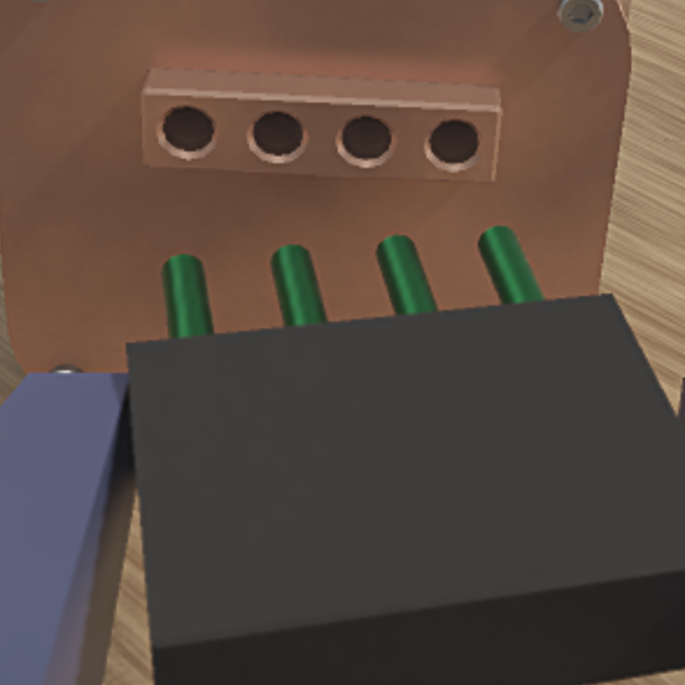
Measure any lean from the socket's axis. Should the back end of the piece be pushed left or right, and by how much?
Left, 11°
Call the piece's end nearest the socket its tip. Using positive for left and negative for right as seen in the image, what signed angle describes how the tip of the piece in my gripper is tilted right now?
11°
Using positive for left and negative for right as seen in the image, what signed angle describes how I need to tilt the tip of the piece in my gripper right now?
-11°
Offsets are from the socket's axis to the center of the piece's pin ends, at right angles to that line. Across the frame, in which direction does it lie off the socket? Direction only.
right
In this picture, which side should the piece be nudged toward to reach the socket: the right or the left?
It should be nudged toward the left.
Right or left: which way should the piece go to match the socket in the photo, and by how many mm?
Left, 2.4 mm
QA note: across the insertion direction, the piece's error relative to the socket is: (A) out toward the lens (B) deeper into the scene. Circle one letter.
A
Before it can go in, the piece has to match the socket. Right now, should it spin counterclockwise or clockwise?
clockwise
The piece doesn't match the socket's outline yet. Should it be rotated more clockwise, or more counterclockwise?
It should be rotated more clockwise.
